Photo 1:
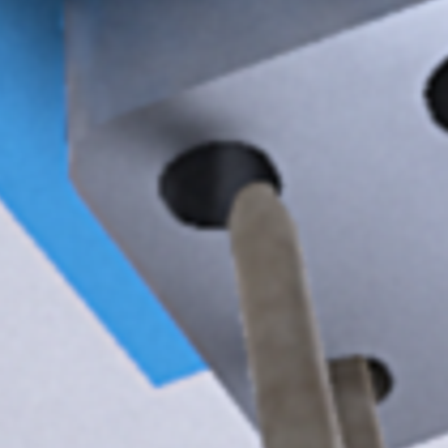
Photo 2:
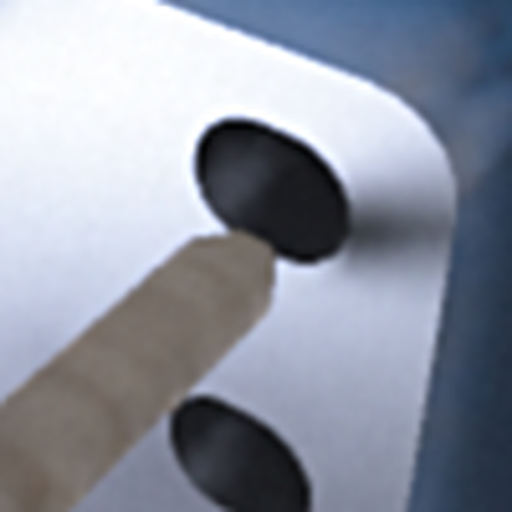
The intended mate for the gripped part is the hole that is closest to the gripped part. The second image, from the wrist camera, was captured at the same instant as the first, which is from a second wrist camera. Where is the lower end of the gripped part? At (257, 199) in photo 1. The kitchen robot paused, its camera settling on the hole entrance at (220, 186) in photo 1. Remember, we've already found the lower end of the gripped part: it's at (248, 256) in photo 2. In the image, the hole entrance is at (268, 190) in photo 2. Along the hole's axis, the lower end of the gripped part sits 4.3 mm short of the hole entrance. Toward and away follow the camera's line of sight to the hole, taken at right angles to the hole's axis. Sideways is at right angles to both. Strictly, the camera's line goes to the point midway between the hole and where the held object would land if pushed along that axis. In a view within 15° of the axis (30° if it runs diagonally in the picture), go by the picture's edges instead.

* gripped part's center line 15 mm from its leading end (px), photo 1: (278, 315)
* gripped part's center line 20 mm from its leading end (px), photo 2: (118, 377)
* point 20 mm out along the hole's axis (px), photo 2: (142, 302)
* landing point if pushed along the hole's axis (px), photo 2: (273, 233)
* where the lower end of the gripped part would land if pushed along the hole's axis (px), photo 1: (252, 169)

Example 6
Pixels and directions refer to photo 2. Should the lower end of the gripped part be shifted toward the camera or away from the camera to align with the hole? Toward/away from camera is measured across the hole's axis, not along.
toward

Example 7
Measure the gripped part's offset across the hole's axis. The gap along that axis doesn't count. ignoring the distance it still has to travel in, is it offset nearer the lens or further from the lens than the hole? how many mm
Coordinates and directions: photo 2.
further from the lens, 3.1 mm

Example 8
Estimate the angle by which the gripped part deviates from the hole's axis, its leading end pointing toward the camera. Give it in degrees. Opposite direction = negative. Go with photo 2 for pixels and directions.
0.0

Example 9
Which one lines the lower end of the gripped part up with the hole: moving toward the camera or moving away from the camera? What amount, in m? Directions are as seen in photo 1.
away, 0.0019 m
